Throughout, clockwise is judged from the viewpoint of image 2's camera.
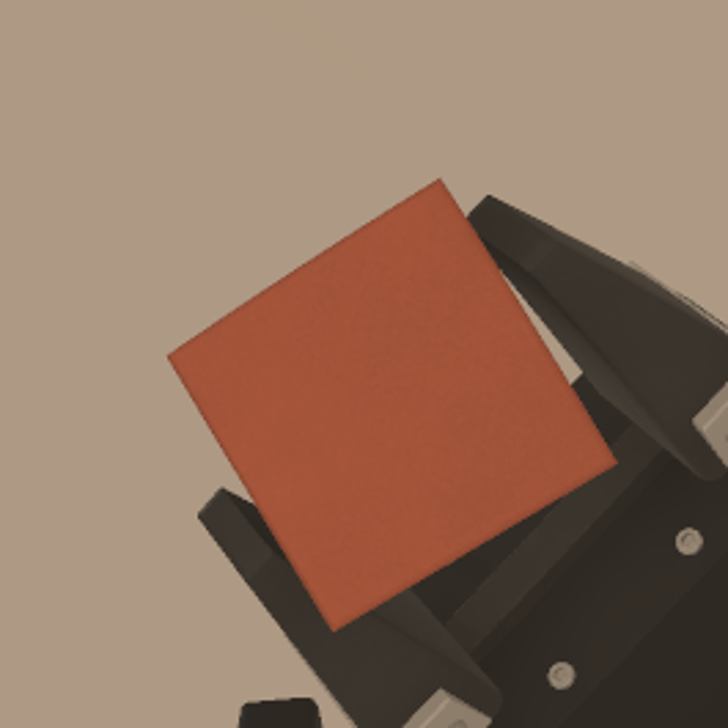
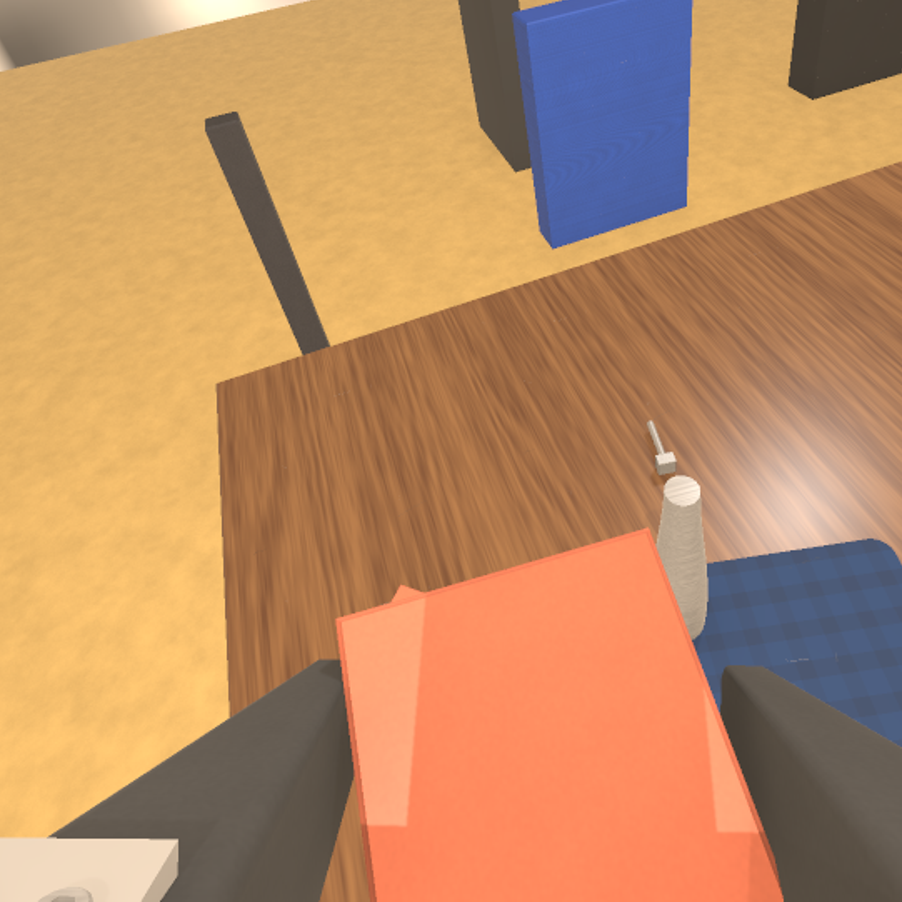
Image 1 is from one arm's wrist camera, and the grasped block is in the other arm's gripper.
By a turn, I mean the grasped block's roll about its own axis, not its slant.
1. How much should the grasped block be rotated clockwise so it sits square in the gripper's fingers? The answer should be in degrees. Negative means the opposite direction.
16
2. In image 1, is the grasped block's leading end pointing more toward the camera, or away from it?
Toward
